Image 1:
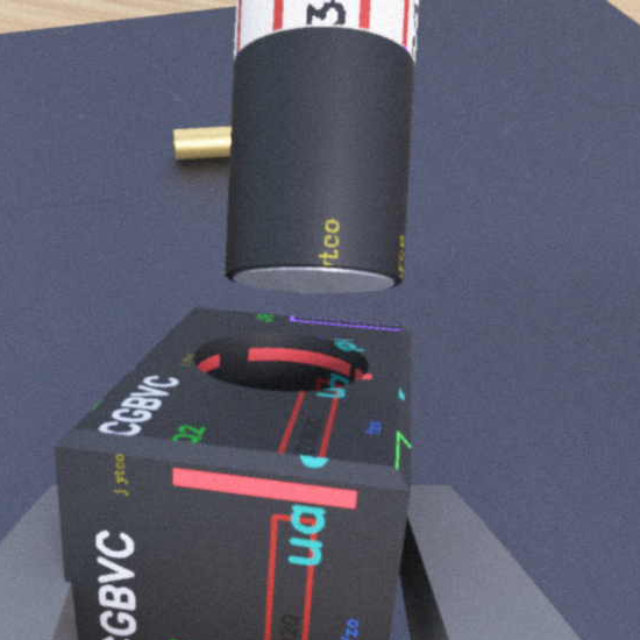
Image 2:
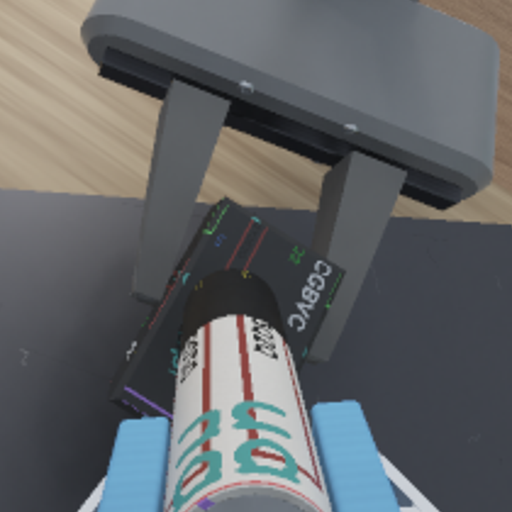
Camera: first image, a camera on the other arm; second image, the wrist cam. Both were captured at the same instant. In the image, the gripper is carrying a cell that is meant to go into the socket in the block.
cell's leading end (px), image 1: [312, 282]
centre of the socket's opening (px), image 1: [281, 359]
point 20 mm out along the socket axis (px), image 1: [290, 202]
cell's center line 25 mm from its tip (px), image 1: [323, 67]
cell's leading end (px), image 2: [231, 316]
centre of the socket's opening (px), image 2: [226, 343]
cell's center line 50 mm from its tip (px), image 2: [242, 464]
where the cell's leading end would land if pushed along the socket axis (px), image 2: [222, 313]
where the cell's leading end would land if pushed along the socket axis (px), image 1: [306, 375]
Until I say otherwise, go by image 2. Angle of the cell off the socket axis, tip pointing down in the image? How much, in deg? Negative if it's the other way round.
-20
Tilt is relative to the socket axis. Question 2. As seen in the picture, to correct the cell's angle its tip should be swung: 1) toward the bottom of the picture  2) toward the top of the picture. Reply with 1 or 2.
1
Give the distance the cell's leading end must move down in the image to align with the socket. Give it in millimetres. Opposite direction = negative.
+6.4
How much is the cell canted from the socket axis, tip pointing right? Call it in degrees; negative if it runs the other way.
+7
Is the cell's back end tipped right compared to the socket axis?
no
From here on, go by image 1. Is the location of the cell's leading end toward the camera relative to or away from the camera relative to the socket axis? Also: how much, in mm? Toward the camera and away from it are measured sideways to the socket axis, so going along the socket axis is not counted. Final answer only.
toward, 5.6 mm
